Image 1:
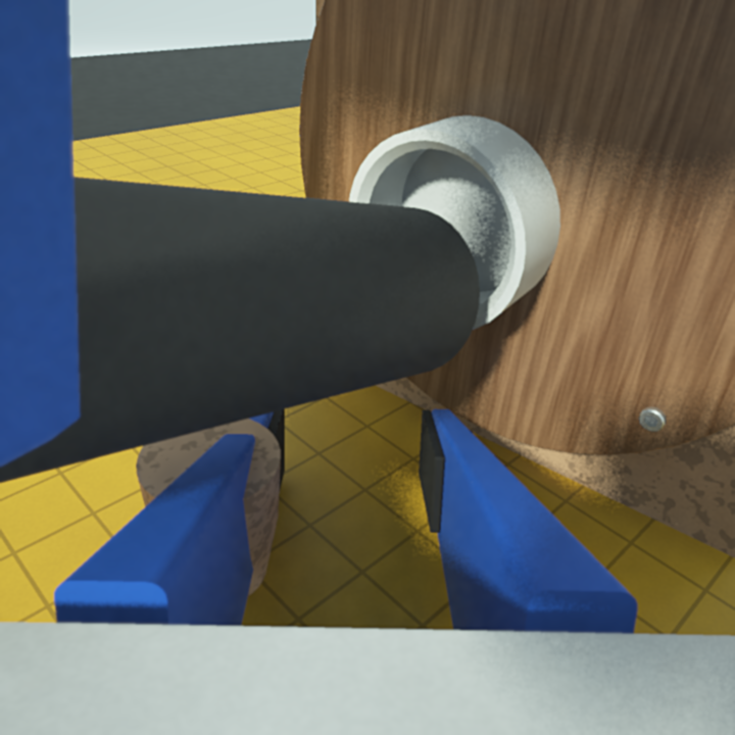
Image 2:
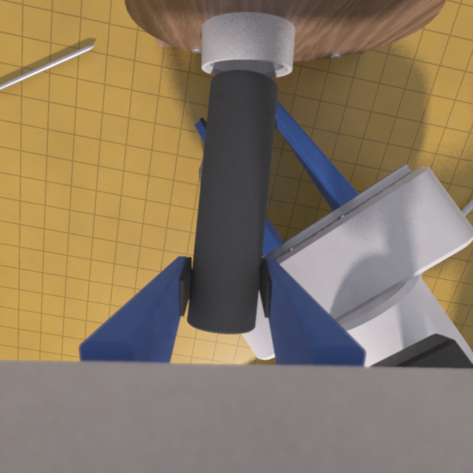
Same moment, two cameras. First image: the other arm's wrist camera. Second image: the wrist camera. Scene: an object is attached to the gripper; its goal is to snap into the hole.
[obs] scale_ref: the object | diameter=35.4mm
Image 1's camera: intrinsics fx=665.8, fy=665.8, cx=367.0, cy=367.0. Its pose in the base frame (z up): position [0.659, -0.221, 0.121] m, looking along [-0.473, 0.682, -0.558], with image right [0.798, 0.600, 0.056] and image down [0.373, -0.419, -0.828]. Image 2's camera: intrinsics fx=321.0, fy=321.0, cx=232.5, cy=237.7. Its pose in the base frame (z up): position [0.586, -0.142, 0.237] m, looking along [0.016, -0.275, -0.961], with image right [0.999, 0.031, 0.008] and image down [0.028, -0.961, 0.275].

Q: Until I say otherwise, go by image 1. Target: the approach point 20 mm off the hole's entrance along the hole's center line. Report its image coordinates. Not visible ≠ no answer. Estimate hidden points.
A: (373, 267)
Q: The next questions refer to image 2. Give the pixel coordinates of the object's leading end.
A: (244, 88)
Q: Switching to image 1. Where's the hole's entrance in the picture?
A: (429, 237)
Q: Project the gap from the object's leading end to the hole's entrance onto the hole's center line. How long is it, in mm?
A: 6 mm
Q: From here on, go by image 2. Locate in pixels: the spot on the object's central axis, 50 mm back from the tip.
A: (234, 183)
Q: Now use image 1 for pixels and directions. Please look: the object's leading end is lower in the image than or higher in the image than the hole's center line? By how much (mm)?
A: lower, 8 mm
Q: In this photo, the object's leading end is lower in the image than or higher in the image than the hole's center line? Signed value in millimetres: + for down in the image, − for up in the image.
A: 8
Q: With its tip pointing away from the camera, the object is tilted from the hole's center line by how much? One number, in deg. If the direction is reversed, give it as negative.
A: 8
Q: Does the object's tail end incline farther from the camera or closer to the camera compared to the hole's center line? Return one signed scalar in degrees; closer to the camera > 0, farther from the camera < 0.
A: 8
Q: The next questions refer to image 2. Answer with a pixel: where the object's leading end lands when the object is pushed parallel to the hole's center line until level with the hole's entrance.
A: (244, 74)
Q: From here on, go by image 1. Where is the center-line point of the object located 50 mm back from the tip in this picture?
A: (223, 307)
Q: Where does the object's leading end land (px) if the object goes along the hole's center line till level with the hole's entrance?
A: (422, 282)
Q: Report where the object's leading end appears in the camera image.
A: (406, 292)
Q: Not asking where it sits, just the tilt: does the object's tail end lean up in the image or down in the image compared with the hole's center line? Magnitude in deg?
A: up, 15°
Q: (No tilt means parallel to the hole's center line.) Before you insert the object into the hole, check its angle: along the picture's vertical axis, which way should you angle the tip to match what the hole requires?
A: Up
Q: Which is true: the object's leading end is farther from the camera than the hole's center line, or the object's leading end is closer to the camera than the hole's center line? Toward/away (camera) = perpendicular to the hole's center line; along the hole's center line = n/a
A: farther
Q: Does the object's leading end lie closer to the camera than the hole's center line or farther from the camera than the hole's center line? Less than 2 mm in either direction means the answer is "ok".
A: farther
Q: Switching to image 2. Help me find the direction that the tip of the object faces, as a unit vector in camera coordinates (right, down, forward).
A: [0.10, -1.00, 0.01]
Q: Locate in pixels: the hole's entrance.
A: (246, 70)
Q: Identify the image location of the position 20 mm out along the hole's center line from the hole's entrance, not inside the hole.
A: (244, 114)
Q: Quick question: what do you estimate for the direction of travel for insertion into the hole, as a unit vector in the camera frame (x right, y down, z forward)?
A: [0.03, -0.96, -0.27]
